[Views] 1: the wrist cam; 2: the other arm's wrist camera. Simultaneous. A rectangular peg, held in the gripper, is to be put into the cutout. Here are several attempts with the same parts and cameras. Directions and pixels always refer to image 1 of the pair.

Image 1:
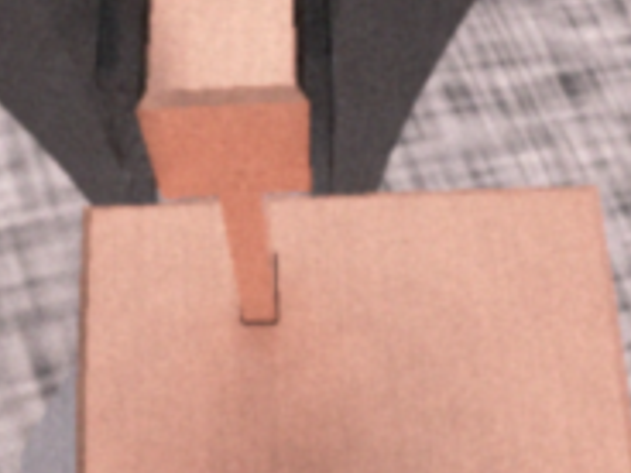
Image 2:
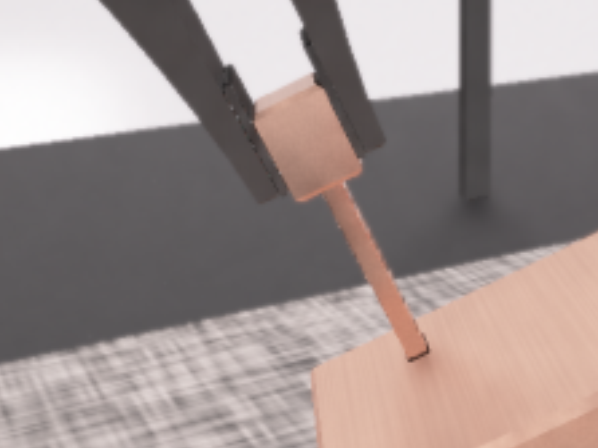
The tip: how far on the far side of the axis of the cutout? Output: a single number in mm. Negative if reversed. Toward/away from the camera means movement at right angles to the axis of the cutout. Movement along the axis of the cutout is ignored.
0.0
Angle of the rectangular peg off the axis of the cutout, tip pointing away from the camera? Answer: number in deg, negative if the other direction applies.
0.0
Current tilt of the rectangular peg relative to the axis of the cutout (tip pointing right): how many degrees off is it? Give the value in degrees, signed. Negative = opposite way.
0.0
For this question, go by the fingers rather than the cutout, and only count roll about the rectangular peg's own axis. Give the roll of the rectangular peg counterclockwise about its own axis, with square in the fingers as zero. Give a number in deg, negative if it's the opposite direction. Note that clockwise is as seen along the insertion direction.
0.0
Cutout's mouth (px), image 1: (259,287)
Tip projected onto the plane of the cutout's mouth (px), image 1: (259,287)
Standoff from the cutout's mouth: 0.2 mm

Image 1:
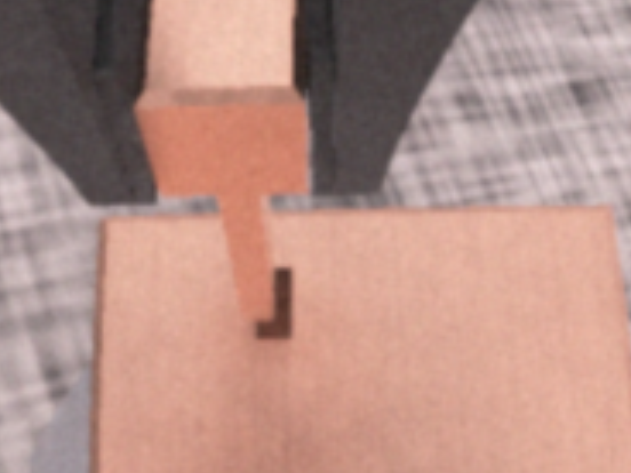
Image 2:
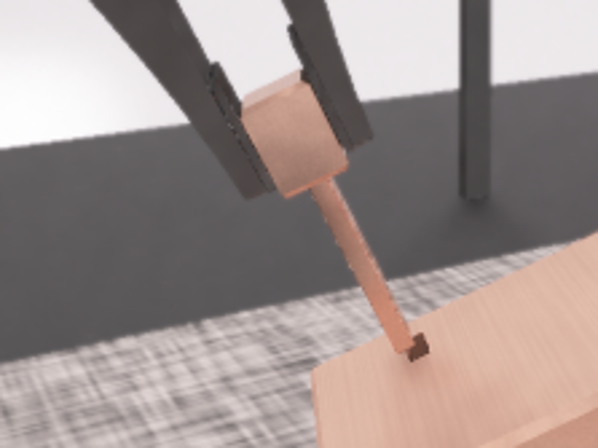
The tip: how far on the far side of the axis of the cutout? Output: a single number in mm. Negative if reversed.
1.7
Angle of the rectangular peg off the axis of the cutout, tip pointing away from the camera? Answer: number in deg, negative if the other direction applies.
0.0
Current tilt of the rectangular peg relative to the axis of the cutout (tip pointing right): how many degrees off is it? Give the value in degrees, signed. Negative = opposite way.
0.0
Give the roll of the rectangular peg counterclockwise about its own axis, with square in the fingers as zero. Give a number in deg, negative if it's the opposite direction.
-1.7
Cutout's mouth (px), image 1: (273,302)
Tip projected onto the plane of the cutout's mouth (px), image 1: (259,291)
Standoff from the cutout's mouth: 1.4 mm

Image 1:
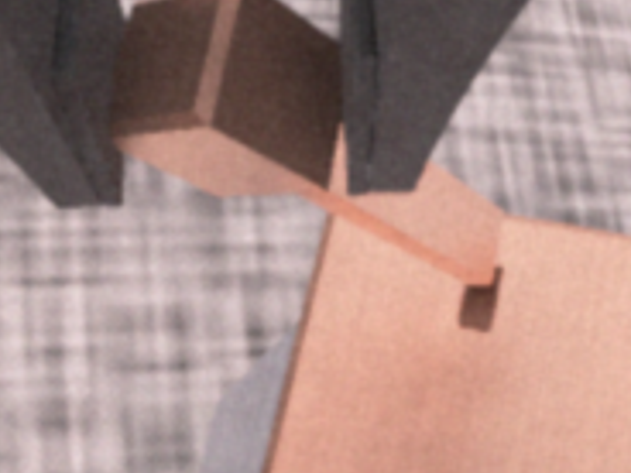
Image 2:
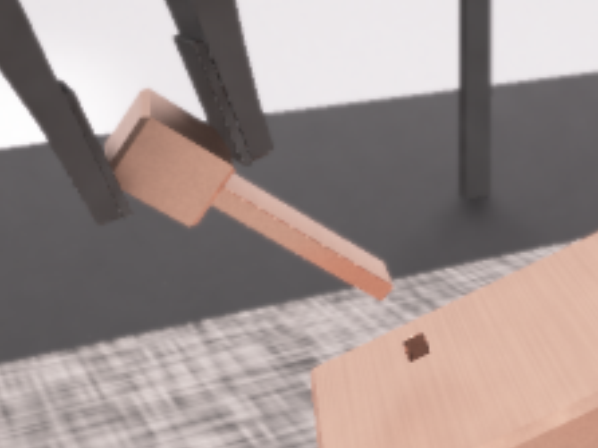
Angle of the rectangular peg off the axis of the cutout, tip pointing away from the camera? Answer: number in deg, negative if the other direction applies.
8.1
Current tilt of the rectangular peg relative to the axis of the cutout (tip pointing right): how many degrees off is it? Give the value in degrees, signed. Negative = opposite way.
29.0
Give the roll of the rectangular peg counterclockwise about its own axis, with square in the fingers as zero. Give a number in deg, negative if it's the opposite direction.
-16.2
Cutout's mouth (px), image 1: (480,295)
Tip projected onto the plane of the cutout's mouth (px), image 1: (481,295)
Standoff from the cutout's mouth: 15.1 mm

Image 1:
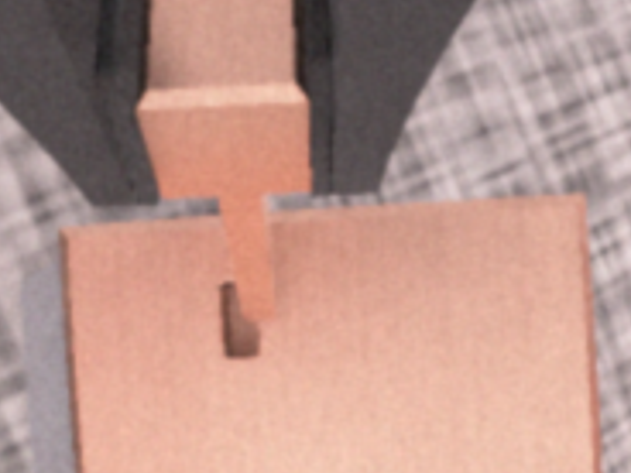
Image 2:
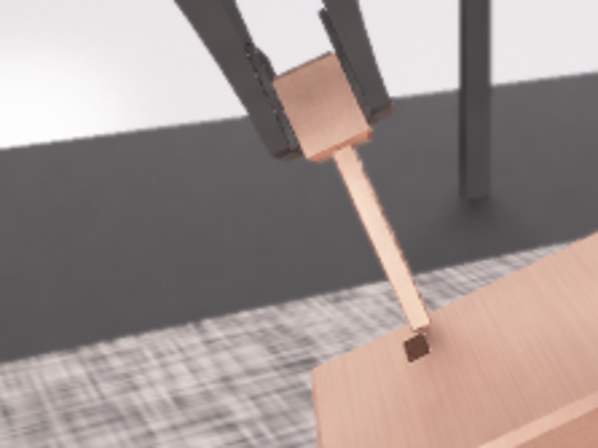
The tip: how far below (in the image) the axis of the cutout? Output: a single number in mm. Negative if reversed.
-4.0
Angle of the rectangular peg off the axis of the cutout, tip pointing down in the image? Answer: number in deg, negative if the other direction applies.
19.4
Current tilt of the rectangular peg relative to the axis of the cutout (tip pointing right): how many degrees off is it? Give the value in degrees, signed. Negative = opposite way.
-0.2
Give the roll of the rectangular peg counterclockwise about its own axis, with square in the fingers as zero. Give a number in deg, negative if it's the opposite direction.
0.0
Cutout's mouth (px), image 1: (239,319)
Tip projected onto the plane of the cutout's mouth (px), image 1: (259,287)
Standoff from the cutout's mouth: 1.6 mm

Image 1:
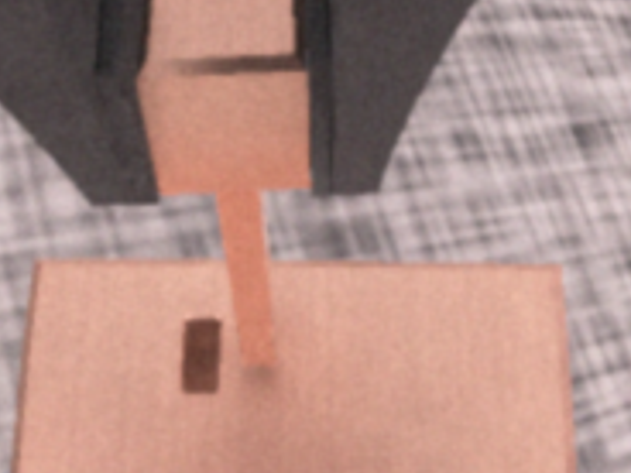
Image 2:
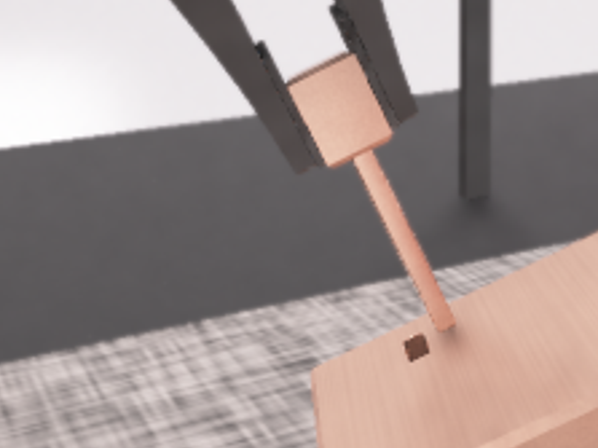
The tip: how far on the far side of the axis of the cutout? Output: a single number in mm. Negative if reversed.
0.6
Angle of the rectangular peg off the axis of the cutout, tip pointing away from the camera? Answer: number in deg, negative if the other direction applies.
-7.2
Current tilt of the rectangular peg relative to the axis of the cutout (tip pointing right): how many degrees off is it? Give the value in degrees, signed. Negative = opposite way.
-1.7
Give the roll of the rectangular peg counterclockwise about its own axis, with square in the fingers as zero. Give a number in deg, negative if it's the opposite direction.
0.0
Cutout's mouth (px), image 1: (200,354)
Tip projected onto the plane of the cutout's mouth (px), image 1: (259,335)
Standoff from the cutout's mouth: 0.7 mm
